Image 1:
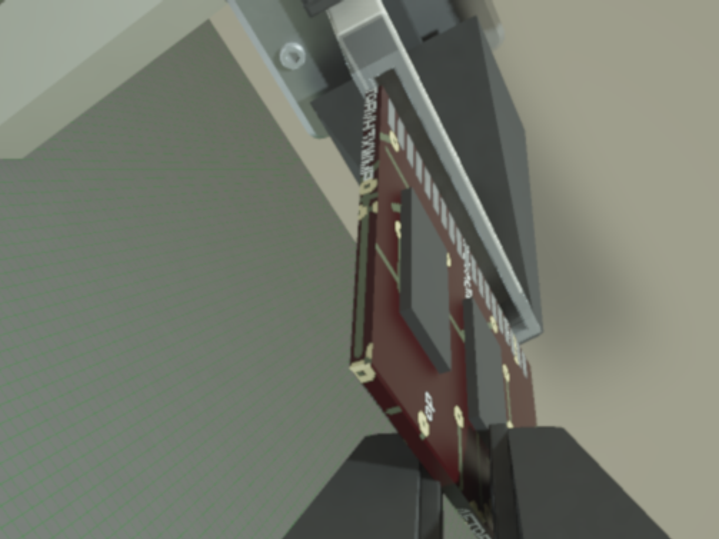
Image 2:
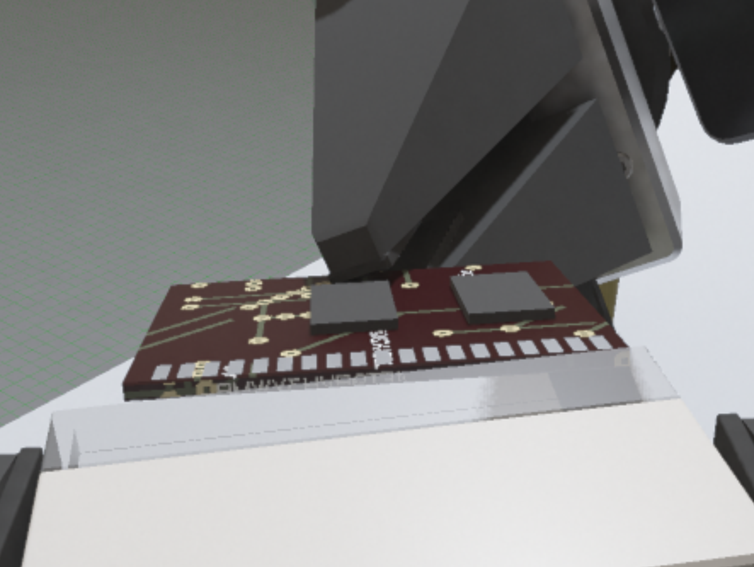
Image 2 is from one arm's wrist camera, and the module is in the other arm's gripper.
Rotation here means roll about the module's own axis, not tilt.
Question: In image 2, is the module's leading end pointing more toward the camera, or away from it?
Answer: toward

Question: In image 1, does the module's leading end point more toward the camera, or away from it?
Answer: away

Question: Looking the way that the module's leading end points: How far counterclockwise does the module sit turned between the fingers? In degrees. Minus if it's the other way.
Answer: 20
